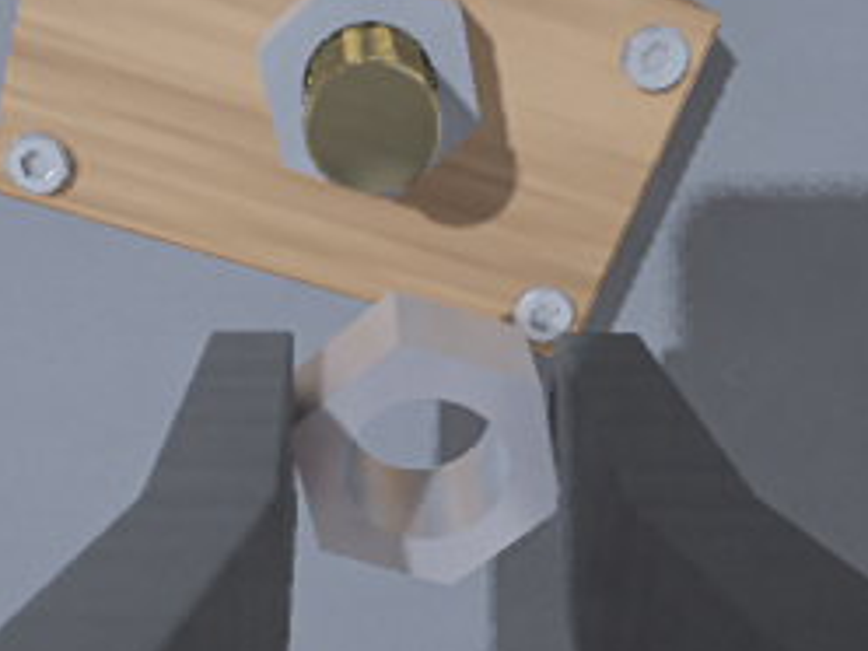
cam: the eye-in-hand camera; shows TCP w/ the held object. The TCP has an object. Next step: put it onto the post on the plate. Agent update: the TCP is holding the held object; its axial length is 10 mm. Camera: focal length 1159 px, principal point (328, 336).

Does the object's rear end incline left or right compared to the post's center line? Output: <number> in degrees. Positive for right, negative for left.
0
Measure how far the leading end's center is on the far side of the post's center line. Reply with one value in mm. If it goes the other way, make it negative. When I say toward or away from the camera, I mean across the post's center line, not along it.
22
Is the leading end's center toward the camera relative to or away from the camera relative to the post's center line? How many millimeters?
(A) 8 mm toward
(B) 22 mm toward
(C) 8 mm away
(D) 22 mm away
D
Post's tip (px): (372, 129)
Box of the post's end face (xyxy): [304, 60, 441, 195]
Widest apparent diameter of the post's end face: 138 px
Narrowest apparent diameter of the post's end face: 134 px
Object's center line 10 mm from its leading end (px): (426, 469)
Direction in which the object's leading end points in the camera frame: [0.01, -0.43, 0.90]
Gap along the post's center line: 9 mm
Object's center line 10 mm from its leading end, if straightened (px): (426, 469)
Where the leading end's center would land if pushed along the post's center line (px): (412, 359)
